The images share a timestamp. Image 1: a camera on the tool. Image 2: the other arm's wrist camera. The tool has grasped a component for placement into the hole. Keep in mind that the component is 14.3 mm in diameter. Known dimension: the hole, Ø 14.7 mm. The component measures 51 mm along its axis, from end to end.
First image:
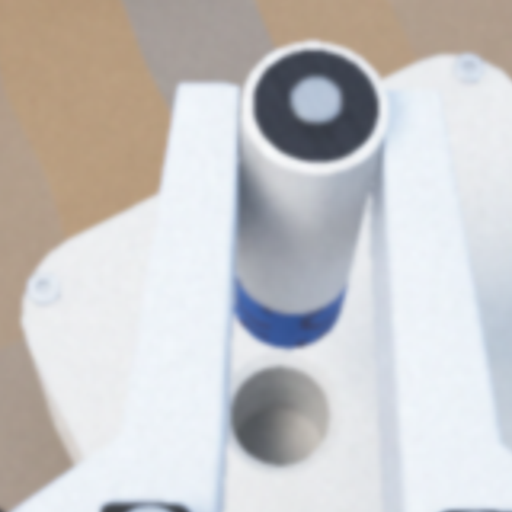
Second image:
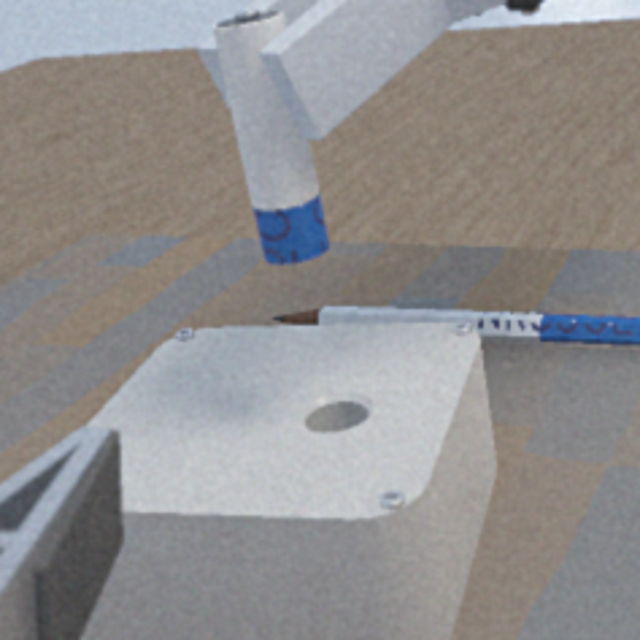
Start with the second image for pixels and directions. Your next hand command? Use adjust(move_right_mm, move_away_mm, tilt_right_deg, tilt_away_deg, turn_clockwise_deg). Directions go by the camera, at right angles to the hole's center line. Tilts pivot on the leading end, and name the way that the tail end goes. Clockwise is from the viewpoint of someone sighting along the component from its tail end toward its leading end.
adjust(1.7, 1.2, 1, -2, 0)
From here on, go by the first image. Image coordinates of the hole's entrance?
(280, 411)
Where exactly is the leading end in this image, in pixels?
(287, 294)
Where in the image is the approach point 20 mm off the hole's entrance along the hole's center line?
(283, 364)
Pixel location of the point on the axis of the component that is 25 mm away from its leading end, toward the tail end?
(299, 210)
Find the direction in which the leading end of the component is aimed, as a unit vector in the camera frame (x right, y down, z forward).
[-0.06, 0.58, 0.81]
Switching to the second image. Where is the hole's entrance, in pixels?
(335, 412)
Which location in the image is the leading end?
(297, 253)
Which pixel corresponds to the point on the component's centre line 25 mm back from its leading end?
(273, 140)
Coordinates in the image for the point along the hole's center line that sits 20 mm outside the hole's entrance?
(320, 332)
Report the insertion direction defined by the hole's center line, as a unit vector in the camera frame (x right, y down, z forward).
[0.16, 0.92, 0.35]
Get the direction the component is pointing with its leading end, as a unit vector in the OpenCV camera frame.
[0.18, 0.93, 0.32]
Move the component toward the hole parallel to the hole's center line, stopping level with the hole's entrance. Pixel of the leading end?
(328, 416)
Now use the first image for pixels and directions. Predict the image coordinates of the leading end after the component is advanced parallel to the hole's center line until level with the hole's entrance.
(280, 397)
